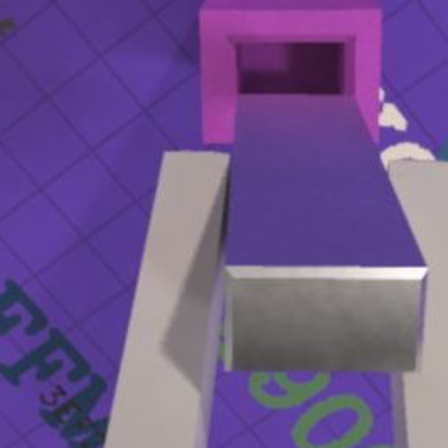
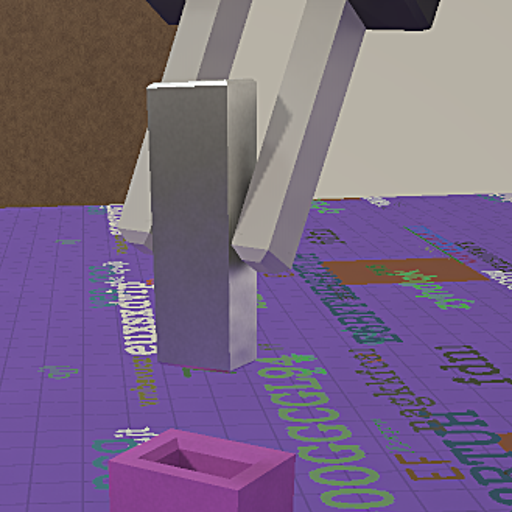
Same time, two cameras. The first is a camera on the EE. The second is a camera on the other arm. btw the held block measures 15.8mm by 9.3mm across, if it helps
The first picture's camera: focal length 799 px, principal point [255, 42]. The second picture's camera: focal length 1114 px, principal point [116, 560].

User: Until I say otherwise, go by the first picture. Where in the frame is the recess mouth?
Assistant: [290, 77]
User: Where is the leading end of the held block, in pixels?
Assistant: [294, 126]
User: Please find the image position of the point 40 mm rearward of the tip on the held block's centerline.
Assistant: [317, 273]
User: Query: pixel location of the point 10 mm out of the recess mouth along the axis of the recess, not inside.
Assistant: [290, 95]
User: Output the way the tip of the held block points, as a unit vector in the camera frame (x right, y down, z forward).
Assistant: [0.00, -0.22, 0.97]
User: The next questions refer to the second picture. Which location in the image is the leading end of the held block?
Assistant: [206, 363]
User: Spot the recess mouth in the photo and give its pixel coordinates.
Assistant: [202, 457]
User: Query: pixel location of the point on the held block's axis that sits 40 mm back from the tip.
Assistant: [202, 131]
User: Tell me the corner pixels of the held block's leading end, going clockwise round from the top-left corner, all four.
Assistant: [161, 364], [186, 354], [252, 362], [229, 373]
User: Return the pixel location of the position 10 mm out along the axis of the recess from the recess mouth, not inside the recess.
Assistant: [202, 406]
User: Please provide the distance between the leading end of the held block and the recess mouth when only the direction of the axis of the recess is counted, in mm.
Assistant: 18 mm
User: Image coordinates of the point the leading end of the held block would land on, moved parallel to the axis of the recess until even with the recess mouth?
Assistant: [205, 453]
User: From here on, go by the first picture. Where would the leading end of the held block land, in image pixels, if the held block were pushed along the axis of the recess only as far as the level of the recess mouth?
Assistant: [293, 90]
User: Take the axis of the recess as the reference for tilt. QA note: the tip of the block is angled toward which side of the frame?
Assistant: Left
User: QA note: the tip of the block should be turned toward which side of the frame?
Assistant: Right
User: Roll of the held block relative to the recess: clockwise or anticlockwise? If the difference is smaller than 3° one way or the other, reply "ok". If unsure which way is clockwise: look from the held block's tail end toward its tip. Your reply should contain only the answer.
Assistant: ok
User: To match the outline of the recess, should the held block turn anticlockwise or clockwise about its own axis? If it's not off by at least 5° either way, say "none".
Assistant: none
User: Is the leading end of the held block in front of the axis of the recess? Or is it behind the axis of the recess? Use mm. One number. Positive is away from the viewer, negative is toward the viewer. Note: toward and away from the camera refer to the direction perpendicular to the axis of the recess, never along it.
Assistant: 2
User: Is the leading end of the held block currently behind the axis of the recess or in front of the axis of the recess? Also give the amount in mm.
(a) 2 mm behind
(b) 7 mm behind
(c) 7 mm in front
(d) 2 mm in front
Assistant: a
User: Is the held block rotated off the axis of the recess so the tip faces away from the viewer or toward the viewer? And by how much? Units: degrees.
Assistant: Toward, 1°
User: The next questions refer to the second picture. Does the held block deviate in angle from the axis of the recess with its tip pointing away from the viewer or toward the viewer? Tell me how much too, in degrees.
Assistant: Toward, 2°
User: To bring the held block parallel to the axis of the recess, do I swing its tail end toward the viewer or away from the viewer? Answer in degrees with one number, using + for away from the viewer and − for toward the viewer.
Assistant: -2
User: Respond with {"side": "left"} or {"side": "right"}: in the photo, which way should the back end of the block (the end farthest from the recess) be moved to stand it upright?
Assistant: {"side": "right"}
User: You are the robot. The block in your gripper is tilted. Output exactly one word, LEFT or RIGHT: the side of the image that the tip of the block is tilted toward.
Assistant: RIGHT
